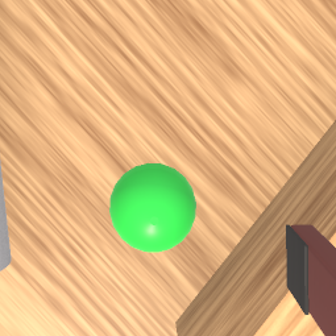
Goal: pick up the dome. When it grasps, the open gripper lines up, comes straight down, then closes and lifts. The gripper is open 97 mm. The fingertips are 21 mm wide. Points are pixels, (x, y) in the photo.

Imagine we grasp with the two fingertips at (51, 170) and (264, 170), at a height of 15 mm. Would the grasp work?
No.
